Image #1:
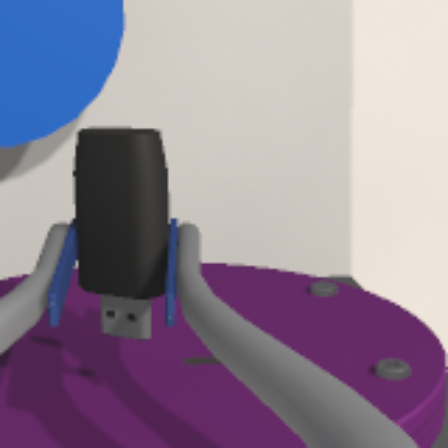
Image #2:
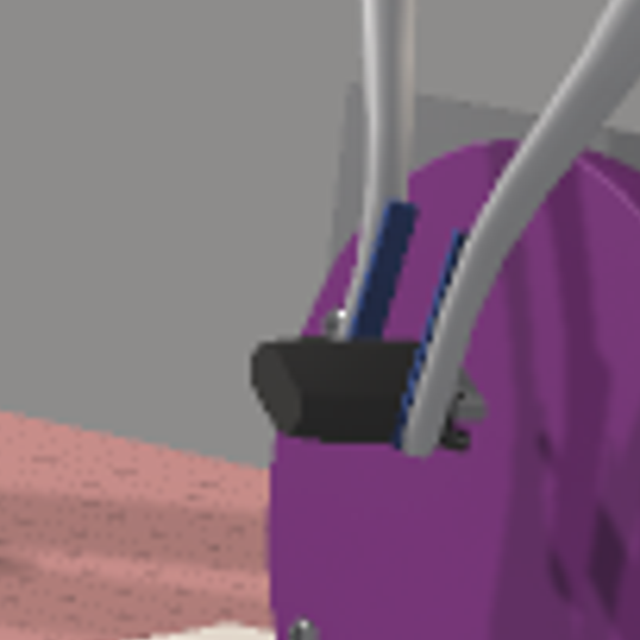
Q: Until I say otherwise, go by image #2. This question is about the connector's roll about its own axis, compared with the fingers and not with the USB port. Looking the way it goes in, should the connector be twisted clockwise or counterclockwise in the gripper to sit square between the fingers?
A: It should be twisted counterclockwise in the gripper.
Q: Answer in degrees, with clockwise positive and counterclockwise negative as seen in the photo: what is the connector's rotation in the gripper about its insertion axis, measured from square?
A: +30°
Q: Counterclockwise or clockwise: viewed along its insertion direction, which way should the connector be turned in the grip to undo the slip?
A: It should be turned counterclockwise in the grip.
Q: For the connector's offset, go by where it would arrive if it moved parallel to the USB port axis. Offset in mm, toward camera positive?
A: 14 mm
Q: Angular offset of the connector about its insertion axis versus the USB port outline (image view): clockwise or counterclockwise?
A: clockwise
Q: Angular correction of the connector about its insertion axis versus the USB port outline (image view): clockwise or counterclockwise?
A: counterclockwise
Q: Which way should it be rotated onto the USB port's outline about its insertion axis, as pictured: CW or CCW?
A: CCW
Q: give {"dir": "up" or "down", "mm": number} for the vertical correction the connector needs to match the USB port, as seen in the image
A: {"dir": "down", "mm": 6}
